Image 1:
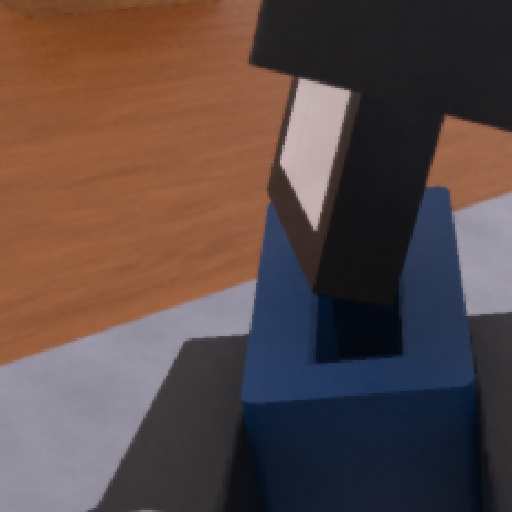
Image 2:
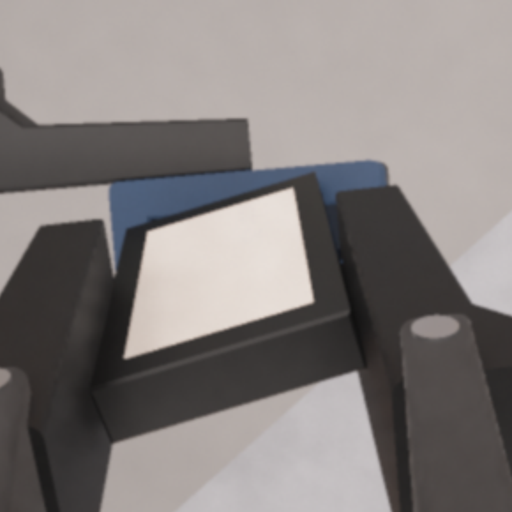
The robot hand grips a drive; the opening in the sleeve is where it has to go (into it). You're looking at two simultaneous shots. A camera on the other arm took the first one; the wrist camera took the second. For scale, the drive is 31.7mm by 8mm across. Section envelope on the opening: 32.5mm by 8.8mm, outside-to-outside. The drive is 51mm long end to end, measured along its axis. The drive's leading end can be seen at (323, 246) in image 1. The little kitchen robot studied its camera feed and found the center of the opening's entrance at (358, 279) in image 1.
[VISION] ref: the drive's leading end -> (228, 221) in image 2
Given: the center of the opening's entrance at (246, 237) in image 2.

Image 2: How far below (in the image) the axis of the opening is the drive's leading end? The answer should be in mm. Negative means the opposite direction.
-3.0
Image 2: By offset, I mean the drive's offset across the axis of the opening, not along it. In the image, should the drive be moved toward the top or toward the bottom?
Bottom
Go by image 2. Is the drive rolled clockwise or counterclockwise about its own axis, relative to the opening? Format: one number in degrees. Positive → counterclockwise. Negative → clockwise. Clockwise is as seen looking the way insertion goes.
11.0
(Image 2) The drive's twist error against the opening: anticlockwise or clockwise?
The twist error is anticlockwise.
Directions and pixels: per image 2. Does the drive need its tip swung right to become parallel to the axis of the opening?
Yes
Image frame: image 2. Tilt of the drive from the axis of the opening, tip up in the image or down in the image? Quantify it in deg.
Up, 18.6°
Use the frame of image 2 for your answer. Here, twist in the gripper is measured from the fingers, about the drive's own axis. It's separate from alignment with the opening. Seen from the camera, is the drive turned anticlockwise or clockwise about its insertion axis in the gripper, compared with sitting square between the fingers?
Anticlockwise
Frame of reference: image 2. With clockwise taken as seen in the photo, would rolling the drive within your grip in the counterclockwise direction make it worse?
Yes
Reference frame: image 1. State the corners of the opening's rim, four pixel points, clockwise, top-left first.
(321, 219), (395, 212), (402, 353), (313, 361)
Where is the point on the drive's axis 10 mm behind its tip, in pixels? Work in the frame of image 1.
(345, 156)
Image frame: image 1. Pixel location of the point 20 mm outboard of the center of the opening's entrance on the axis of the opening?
(338, 105)
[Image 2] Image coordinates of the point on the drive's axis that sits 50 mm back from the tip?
(229, 376)
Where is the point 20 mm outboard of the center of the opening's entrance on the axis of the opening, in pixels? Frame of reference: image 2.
(222, 246)
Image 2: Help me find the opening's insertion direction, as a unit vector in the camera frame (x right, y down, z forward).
[0.11, -0.02, 0.99]
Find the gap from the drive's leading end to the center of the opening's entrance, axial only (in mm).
5.3 mm
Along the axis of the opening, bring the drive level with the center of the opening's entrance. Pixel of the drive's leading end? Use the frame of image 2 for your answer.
(234, 219)
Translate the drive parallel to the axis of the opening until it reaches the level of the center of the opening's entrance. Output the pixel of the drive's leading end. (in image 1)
(328, 290)
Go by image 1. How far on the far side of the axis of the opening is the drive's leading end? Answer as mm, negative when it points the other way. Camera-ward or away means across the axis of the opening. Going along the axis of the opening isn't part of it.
-1.6
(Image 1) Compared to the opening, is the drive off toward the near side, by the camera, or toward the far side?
Toward the near side, 1.6 mm.
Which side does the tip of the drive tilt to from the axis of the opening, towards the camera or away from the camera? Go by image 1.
Towards
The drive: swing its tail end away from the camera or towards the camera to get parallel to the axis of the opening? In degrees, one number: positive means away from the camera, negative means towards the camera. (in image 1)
-8.2
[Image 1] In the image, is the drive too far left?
Yes
